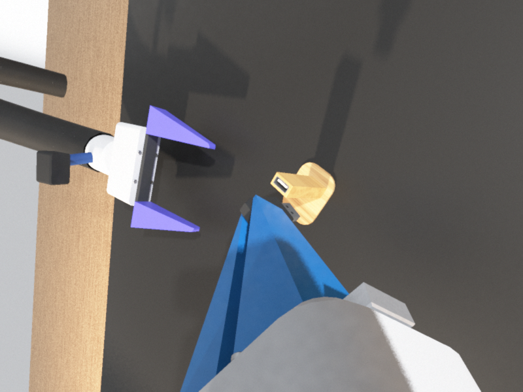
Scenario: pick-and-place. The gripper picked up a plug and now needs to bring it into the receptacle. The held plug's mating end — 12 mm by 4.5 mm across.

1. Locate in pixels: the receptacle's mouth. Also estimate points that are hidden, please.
(281, 184)

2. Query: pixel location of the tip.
(293, 211)

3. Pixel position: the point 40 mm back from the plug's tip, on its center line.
(248, 214)

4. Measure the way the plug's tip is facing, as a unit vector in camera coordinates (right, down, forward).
[0.67, 0.00, 0.74]

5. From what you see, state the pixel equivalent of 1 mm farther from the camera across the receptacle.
1.2

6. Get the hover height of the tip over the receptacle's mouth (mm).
9.8 mm

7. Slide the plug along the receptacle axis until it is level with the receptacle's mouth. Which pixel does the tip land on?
(301, 211)

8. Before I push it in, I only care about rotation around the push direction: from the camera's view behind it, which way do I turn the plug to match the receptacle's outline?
Counterclockwise

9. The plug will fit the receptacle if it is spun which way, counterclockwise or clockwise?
counterclockwise

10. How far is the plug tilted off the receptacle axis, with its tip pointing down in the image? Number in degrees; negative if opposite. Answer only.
-1

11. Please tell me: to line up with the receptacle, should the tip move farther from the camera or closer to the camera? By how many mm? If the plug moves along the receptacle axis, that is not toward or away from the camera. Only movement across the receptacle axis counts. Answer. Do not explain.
farther, 17.1 mm

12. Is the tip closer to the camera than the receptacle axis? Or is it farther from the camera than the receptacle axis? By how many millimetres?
closer, 17.1 mm
